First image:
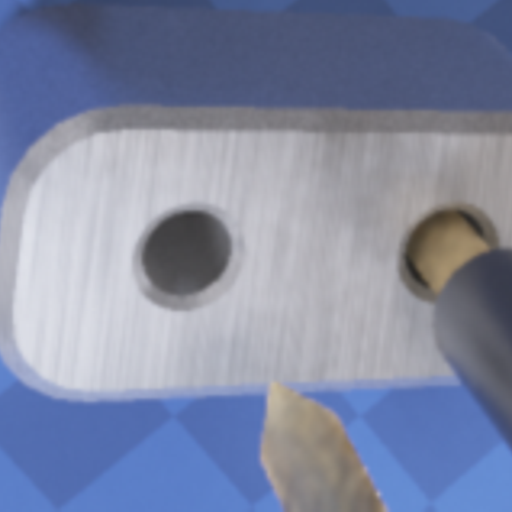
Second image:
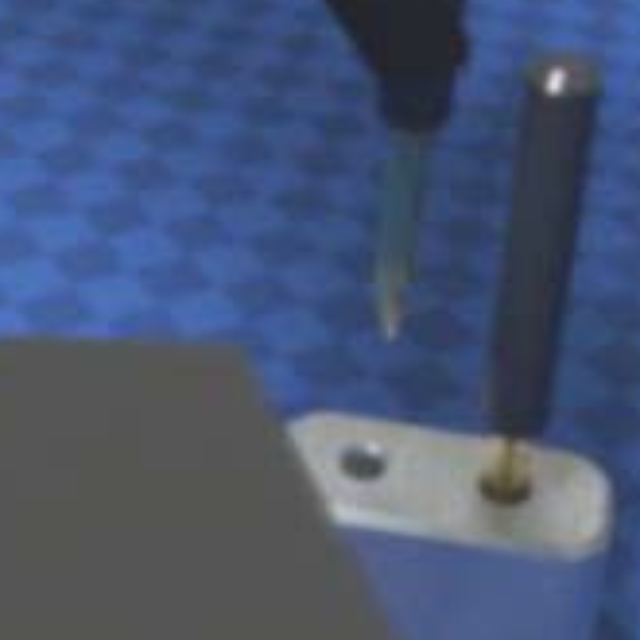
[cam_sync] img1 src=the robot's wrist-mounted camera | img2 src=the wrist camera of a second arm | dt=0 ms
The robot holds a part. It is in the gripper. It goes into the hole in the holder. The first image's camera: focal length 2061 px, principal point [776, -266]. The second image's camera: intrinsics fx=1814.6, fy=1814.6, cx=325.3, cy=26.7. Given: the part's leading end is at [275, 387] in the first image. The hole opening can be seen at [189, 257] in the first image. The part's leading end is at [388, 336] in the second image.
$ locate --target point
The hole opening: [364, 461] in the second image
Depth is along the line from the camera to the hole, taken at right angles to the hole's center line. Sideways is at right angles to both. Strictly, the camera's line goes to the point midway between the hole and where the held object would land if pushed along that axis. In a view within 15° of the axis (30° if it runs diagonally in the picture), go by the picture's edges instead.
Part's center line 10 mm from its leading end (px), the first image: [308, 456]
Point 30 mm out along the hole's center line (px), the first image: [269, 417]
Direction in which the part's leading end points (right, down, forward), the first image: [-0.44, -0.18, 0.88]
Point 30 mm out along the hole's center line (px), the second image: [380, 301]
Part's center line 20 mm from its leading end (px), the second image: [400, 225]
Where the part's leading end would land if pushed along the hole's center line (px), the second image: [375, 465]
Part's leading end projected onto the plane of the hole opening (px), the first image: [209, 261]
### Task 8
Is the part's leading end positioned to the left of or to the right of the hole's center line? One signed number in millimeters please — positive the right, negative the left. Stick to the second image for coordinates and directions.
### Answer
2
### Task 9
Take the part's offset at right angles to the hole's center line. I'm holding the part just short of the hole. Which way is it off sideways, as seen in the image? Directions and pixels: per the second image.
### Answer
Right.
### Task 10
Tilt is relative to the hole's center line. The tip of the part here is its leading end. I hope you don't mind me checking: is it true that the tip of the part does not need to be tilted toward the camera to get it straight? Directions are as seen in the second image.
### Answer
No
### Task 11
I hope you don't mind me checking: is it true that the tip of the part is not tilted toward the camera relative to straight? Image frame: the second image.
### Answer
Yes
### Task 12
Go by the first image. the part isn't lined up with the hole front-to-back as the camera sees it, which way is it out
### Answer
back, away from the camera
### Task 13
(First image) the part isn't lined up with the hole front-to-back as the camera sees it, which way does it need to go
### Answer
forward, toward the camera
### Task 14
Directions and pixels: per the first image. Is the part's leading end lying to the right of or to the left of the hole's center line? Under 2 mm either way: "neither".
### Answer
neither
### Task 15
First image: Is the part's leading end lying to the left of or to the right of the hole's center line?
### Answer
Right
